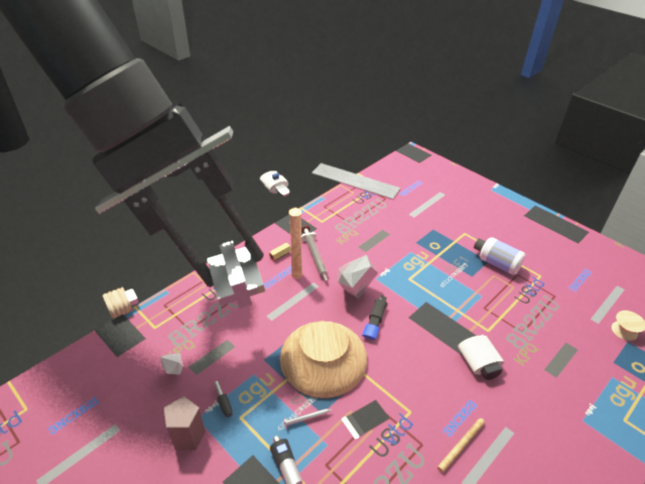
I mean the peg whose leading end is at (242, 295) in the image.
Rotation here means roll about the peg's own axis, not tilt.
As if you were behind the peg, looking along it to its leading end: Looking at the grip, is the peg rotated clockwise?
no
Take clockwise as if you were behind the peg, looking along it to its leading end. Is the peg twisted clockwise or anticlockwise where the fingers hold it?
anticlockwise
